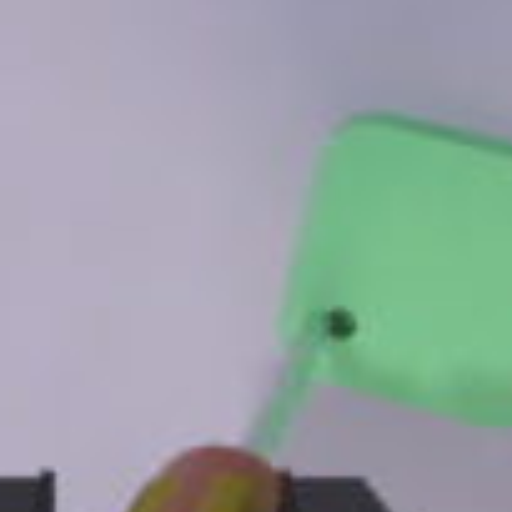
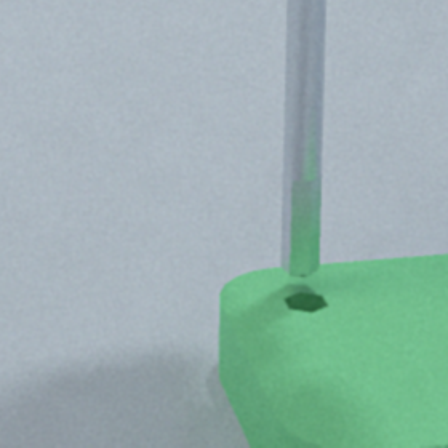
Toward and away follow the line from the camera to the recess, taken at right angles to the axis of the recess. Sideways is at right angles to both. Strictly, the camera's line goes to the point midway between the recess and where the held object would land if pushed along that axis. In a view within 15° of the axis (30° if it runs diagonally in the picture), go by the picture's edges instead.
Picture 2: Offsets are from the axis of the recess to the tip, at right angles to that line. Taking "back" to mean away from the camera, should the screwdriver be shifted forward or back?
forward
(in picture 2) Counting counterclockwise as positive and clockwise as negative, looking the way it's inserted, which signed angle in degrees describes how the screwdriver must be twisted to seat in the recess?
-13°
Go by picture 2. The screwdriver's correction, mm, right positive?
0.6 mm
